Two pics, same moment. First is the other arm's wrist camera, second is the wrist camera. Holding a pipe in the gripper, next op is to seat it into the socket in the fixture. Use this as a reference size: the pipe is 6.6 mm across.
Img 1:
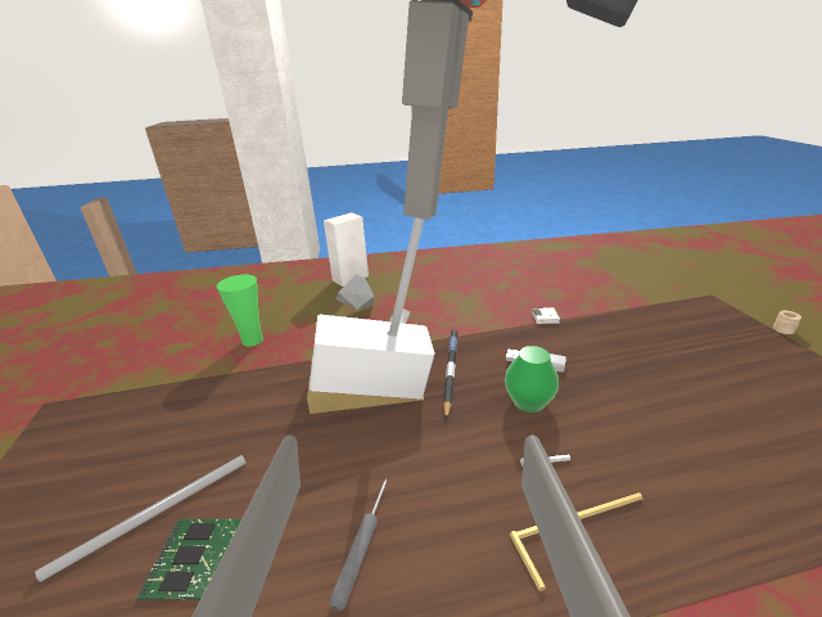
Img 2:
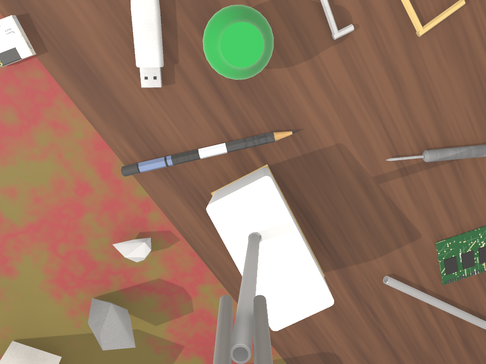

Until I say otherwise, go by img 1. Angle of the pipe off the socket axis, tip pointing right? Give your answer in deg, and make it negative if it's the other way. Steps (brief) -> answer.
Tip at (393, 331)
50 mm back along its center line: (406, 273)
If it were straight, that would be at (405, 273)
The difference has a component of 1.0 px right
At about 1.35 px/mm, that's 1.0 / 1.35 = 0.7 mm
Its back end leans asin(0.7 / 50) = 1° that way, so its tip points left
Answer: -1
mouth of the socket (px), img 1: (392, 333)
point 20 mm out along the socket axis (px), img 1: (396, 311)
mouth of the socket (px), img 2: (255, 238)
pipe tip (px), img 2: (254, 239)
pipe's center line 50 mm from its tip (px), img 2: (250, 271)
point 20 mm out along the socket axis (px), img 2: (255, 249)
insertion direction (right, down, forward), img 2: [0.03, -0.16, 0.99]
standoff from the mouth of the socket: 2.2 mm
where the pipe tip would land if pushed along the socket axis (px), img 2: (254, 237)
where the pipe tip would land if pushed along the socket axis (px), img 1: (393, 333)
